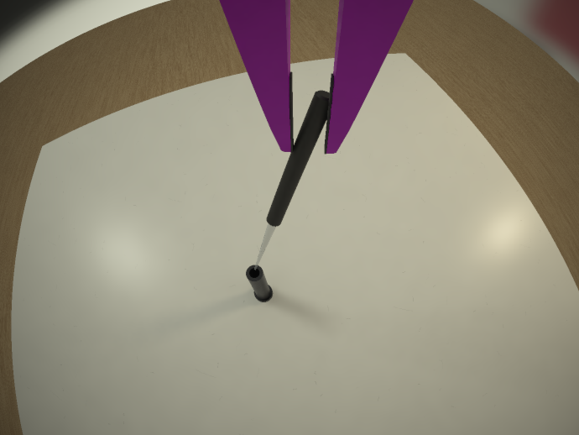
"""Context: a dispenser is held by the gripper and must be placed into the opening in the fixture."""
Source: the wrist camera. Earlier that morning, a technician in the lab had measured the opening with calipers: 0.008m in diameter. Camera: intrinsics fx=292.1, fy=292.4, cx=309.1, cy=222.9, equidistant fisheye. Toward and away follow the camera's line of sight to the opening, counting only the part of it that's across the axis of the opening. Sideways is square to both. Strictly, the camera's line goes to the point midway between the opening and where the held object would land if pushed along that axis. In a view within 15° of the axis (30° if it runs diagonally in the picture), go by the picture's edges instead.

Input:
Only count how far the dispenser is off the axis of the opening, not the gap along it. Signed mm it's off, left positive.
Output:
-1.6 mm

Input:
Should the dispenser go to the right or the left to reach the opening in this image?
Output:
The left

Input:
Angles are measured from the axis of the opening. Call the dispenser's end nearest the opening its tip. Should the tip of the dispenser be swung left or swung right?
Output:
It should be swung right.

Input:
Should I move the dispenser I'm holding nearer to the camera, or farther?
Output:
I should move it farther.

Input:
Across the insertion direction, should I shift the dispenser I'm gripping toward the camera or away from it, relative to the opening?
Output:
I should shift it away from the camera.

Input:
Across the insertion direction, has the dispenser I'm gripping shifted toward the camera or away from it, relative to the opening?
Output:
It has shifted toward the camera.

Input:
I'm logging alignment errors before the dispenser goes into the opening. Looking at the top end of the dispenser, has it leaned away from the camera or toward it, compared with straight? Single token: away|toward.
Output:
away

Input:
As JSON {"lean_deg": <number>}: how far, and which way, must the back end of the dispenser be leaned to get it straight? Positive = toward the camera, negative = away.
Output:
{"lean_deg": 2.8}

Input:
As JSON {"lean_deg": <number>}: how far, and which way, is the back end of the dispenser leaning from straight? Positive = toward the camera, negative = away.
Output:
{"lean_deg": -2.8}
